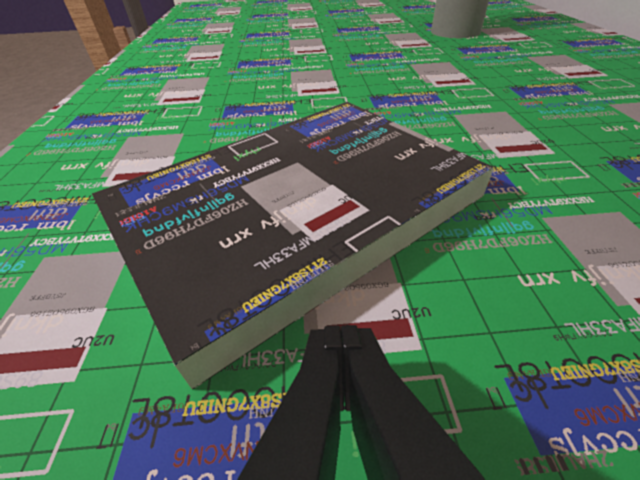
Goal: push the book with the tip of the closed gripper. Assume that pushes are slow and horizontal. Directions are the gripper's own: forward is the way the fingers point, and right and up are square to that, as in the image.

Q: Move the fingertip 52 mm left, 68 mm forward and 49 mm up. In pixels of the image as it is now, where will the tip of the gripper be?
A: [241, 217]

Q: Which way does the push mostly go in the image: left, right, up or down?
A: up

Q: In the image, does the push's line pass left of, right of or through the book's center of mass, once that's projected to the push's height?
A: Left of it

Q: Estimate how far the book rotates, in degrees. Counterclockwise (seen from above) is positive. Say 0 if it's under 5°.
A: -25
